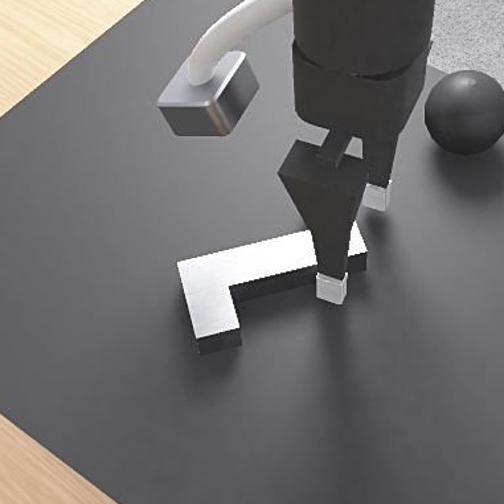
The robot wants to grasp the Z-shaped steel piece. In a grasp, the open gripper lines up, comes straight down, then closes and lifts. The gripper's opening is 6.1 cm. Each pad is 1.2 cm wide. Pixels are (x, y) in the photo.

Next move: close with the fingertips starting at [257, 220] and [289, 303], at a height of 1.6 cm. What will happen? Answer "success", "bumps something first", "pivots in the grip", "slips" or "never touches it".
success
